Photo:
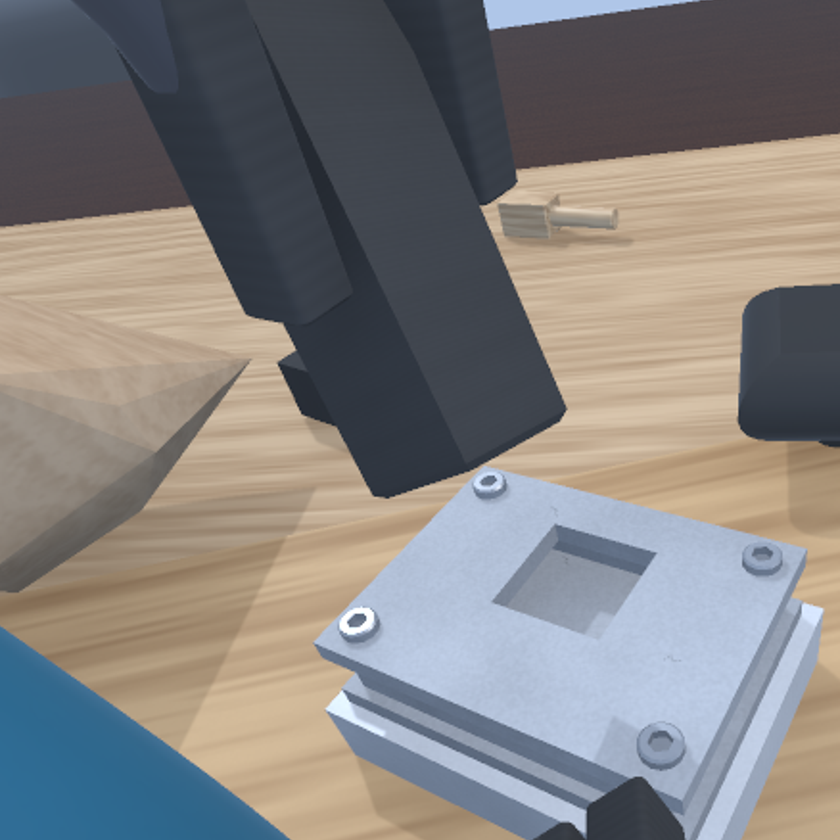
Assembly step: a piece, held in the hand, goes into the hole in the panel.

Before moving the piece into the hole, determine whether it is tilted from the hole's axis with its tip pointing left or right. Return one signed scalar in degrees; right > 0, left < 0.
10

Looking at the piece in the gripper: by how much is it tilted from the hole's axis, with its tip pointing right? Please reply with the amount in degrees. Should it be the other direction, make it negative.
10

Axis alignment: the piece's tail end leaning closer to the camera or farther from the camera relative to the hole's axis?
farther

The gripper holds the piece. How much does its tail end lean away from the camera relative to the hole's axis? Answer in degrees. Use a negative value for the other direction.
30

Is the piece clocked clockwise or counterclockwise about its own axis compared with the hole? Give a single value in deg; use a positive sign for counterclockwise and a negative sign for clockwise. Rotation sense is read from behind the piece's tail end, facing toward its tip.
-1

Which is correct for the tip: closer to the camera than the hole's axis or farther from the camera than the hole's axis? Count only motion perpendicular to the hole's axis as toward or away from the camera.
closer

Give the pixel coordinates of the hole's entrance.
(575, 577)

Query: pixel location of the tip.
(473, 460)

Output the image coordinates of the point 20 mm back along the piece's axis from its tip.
(396, 296)

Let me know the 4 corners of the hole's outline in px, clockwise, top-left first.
(554, 524), (657, 552), (599, 639), (491, 602)

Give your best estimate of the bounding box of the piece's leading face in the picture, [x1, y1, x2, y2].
[387, 421, 559, 498]

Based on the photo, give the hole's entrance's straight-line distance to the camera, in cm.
12.4 cm

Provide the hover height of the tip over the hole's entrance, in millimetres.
34.4

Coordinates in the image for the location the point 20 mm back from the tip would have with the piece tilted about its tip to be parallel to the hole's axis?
(425, 301)

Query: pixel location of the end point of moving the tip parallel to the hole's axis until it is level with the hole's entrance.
(528, 641)
